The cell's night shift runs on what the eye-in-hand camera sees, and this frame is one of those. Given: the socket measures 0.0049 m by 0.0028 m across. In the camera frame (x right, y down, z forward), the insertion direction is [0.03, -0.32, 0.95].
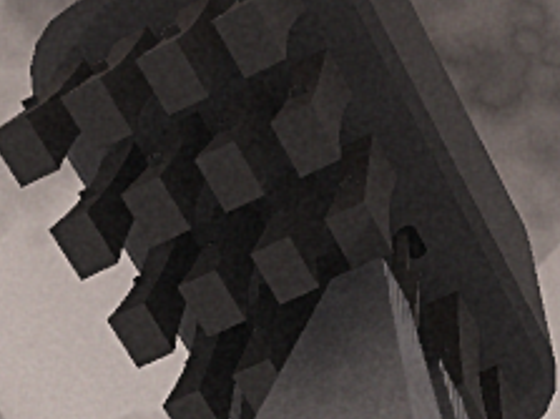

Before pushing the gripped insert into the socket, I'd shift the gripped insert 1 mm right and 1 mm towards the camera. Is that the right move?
No. Turn the gripped insert 28° counterclockwise, as seen from its back end. Then make that move, and slide it straight in.
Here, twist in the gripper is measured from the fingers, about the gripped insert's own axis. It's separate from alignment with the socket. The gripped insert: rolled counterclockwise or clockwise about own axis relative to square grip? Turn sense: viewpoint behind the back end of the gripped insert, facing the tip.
clockwise
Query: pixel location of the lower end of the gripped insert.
(400, 248)
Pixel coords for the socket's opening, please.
(411, 242)
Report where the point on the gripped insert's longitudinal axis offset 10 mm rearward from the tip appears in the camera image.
(399, 282)
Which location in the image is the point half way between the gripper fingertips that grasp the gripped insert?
(397, 333)
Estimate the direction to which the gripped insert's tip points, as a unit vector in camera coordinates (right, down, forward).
[0.03, -0.32, 0.95]
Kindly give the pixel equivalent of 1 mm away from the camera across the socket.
6.9
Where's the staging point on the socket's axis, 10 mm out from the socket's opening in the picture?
(410, 275)
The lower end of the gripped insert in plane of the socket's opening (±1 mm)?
yes
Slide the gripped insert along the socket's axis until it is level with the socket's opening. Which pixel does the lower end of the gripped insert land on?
(400, 247)
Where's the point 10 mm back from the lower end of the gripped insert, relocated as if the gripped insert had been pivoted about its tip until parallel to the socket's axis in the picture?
(399, 282)
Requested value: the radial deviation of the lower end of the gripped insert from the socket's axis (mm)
2 mm
